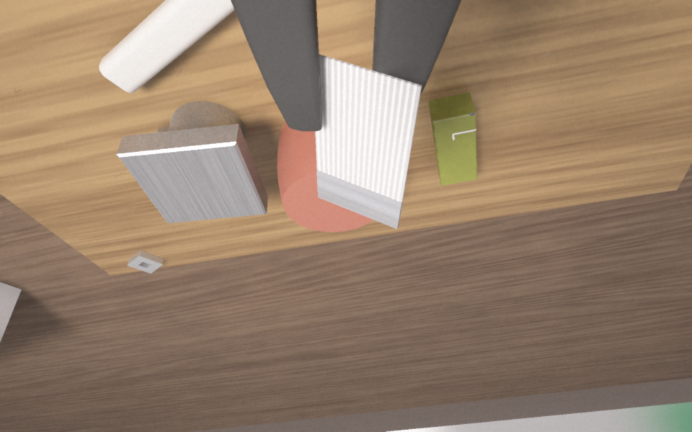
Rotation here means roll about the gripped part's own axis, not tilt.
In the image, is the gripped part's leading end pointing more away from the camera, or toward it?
Away
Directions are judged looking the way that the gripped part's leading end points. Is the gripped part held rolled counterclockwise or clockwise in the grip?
Clockwise
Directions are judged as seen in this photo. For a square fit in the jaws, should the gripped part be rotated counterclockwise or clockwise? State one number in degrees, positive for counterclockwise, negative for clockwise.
27
